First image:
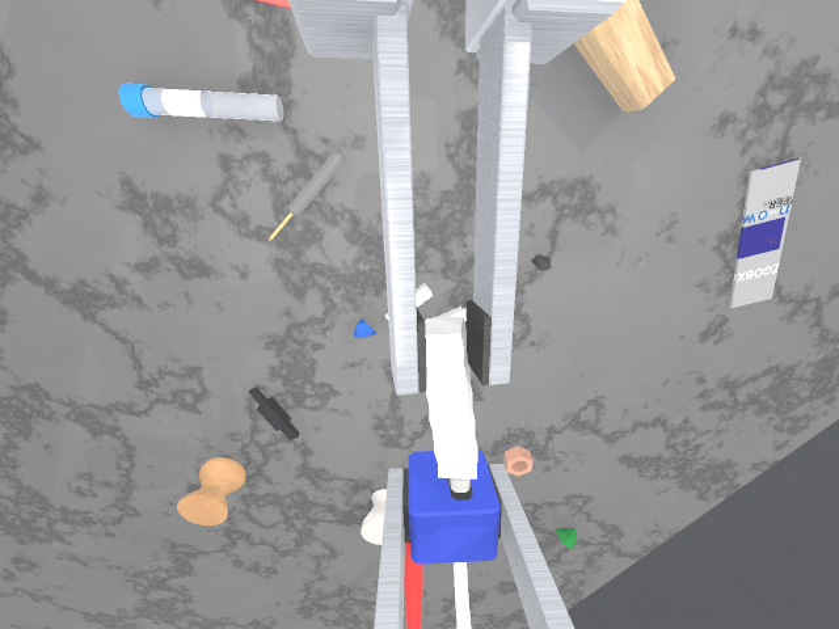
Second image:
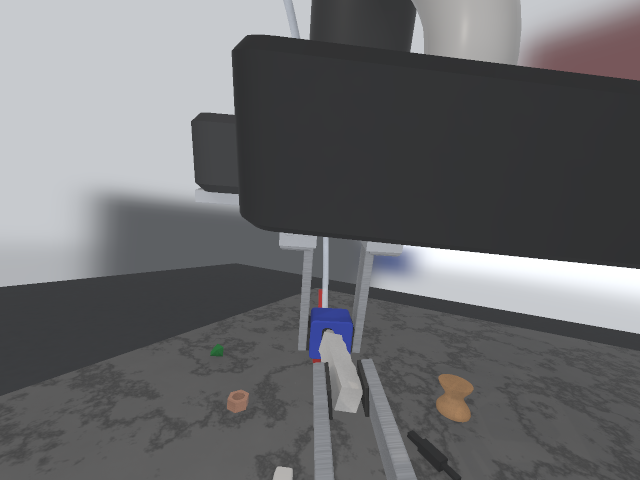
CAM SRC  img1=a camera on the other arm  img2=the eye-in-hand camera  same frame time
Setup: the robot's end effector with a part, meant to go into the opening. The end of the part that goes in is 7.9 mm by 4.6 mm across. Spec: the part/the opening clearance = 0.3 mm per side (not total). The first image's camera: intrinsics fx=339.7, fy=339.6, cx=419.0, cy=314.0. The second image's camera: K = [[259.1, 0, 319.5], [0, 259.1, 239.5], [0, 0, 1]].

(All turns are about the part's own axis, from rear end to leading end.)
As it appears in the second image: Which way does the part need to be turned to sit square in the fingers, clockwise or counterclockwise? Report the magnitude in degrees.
19° counterclockwise
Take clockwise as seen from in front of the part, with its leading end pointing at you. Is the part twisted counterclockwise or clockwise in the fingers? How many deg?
19° counterclockwise
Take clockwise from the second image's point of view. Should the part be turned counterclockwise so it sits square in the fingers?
yes
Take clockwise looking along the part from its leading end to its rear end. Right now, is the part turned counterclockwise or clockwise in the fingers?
counterclockwise
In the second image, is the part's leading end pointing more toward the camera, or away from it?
away
